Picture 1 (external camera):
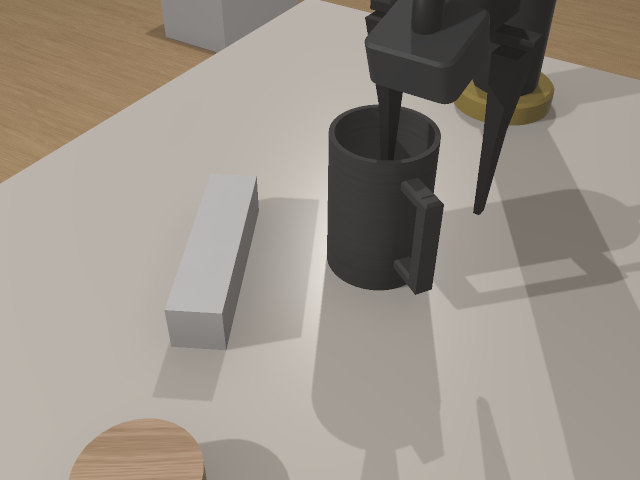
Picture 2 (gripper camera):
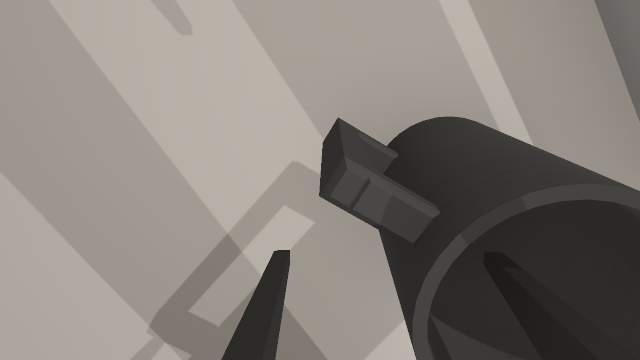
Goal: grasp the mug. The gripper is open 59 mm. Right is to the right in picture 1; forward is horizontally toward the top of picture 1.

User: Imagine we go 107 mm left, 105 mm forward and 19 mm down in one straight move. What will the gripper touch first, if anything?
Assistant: The mug
